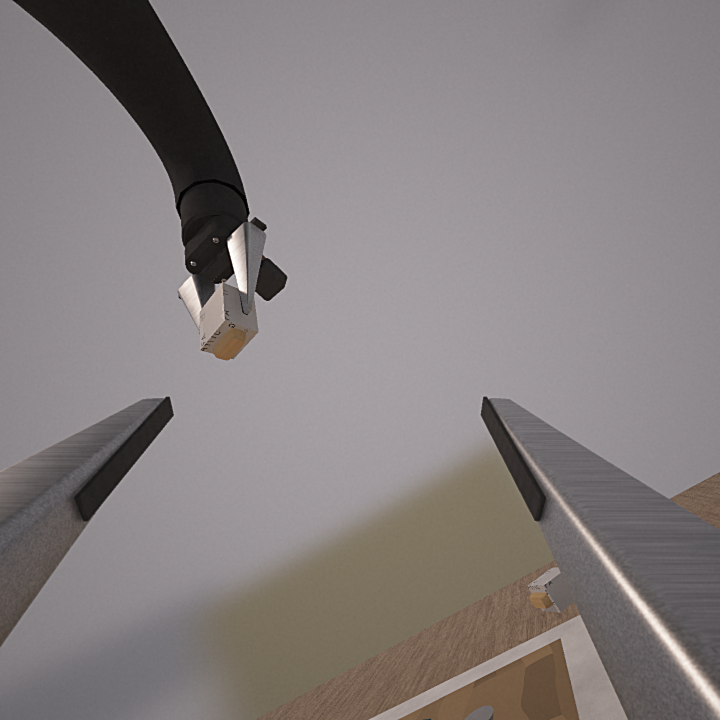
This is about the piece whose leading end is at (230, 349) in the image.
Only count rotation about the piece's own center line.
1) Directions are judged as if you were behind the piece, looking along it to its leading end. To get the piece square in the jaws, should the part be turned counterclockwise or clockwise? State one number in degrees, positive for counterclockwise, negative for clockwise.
9
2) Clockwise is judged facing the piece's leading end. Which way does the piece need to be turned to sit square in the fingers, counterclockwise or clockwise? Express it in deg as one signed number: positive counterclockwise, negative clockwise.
-9
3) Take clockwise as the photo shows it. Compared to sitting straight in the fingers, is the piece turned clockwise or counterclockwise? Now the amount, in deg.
9 degrees counterclockwise
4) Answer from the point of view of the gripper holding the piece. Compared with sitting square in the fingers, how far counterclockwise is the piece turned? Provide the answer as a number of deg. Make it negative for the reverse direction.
-9
